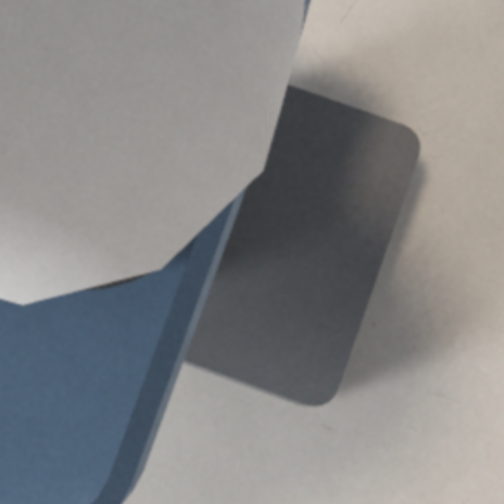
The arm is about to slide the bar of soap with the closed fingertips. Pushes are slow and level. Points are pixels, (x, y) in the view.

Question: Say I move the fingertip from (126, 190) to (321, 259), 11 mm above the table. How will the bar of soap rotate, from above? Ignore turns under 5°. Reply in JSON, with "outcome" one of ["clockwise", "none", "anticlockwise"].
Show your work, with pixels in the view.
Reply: In the view, it goes mostly right.
The center of mass is at (283, 245).
The push's line passes through the center of mass.
Pushing right, through the center of mass, slides it with almost no turn.
Answer: {"outcome": "none"}
